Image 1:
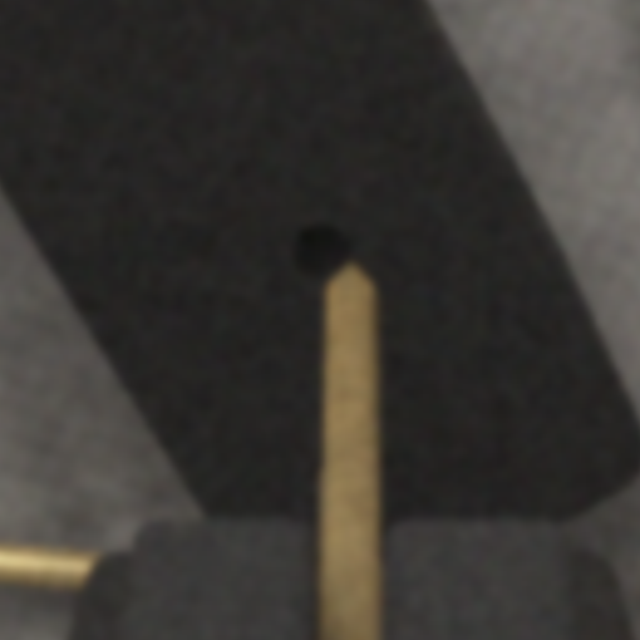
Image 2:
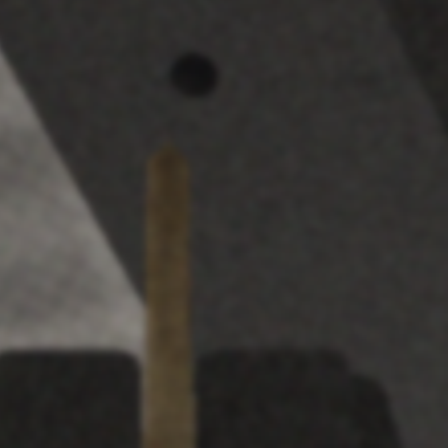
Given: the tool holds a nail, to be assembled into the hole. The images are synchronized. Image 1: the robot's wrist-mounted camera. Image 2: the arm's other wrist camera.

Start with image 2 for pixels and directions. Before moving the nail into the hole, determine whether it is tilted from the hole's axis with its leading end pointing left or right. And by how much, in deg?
left, 7 deg
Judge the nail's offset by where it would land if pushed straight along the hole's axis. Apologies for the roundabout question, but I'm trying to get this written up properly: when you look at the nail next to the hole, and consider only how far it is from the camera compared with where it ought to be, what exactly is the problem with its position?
It's too far from the camera
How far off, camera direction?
2 mm too far from the camera.
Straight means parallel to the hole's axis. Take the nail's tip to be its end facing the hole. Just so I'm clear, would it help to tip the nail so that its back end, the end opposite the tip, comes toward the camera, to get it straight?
No
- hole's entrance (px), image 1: [320, 251]
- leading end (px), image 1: [351, 266]
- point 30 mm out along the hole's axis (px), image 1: [401, 540]
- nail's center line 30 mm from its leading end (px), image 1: [351, 576]
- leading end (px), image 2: [168, 144]
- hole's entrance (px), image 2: [194, 75]
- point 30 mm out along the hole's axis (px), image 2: [126, 307]
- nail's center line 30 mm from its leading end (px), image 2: [168, 401]
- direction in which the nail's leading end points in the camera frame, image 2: [0.00, -0.39, 0.92]
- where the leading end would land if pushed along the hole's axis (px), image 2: [180, 103]
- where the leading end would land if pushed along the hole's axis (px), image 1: [336, 217]
